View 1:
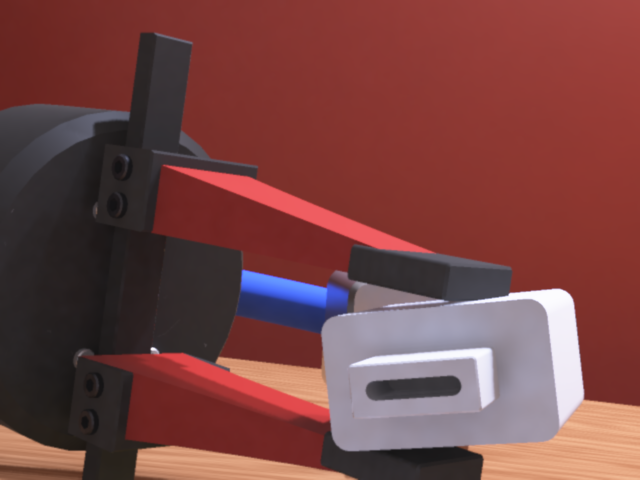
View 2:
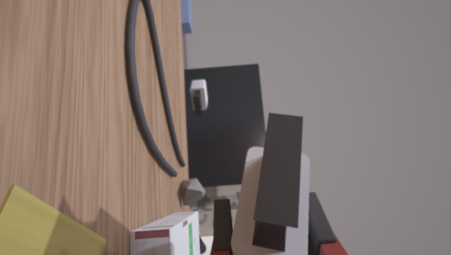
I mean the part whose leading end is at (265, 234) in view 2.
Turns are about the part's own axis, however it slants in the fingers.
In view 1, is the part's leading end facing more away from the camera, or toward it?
toward
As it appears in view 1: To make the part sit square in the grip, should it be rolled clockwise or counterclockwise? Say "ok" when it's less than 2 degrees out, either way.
clockwise
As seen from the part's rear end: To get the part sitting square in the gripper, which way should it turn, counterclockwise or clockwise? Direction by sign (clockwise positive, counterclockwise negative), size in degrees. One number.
-15
